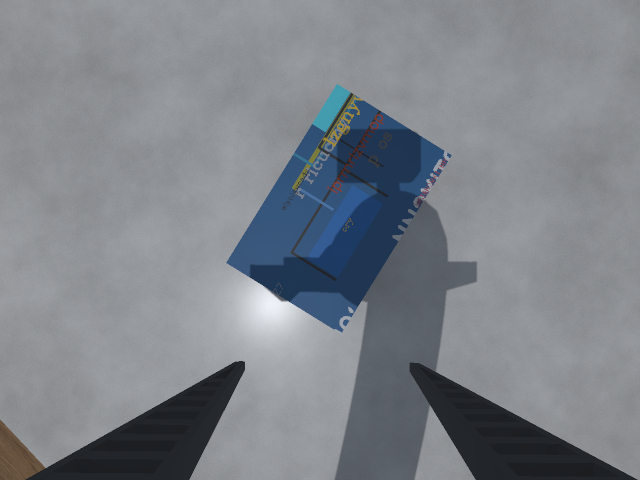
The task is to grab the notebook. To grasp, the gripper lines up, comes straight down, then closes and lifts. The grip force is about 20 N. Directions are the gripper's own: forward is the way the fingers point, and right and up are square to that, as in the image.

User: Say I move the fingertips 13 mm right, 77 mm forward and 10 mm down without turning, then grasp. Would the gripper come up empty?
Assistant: Yes.
